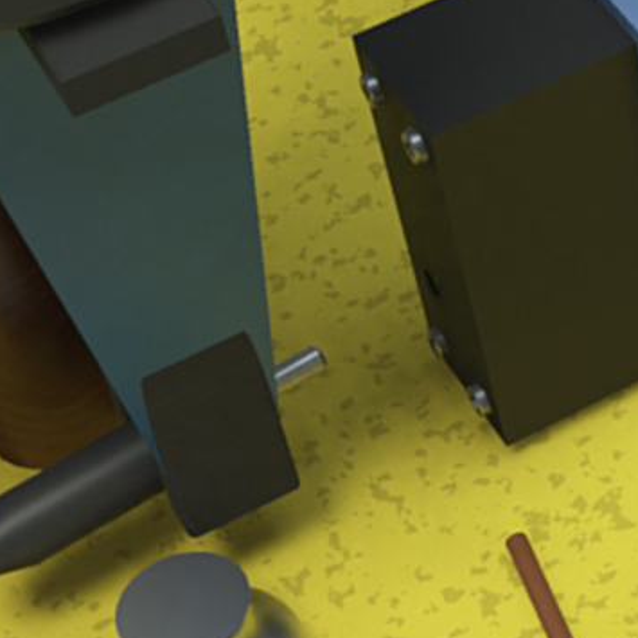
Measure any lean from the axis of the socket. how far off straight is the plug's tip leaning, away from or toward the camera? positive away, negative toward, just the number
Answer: +3°

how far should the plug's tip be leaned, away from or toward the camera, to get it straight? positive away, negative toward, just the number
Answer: -3°

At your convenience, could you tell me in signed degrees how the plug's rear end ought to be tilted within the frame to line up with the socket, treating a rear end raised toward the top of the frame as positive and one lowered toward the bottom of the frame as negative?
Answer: +4°

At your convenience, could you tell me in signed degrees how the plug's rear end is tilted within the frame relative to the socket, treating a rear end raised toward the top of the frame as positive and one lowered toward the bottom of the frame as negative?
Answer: -4°

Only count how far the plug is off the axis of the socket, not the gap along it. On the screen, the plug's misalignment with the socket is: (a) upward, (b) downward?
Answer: (b) downward

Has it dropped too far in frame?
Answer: Yes

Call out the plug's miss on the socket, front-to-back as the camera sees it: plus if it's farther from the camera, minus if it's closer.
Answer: +2.2 mm

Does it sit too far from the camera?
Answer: Yes.

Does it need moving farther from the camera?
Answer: No.
